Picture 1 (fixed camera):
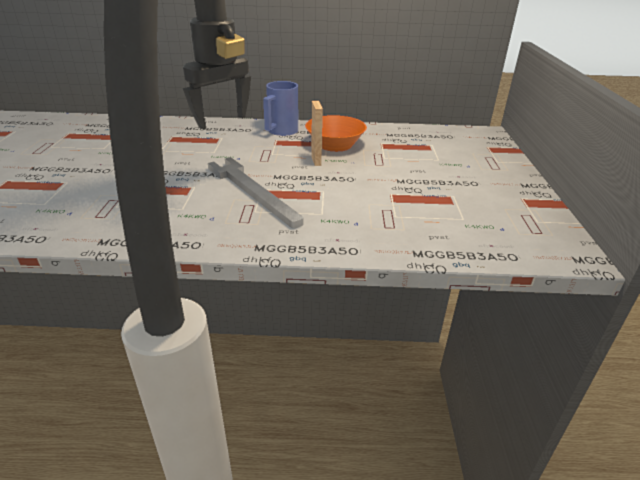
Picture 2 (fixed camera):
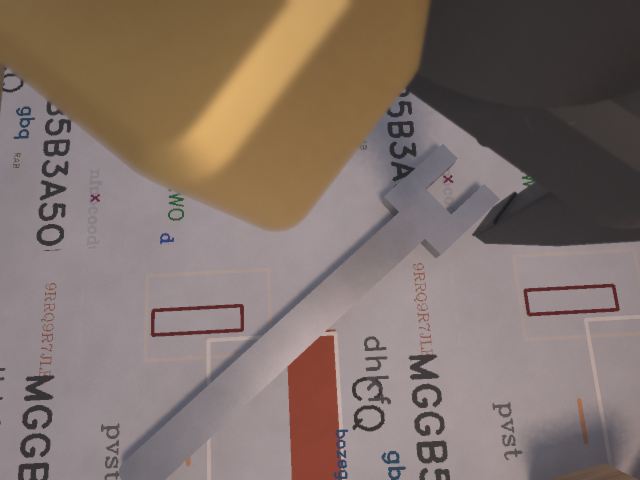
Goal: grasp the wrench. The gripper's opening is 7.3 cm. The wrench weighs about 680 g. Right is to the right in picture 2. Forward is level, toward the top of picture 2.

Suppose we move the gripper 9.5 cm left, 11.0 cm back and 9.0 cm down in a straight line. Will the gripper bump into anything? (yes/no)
no
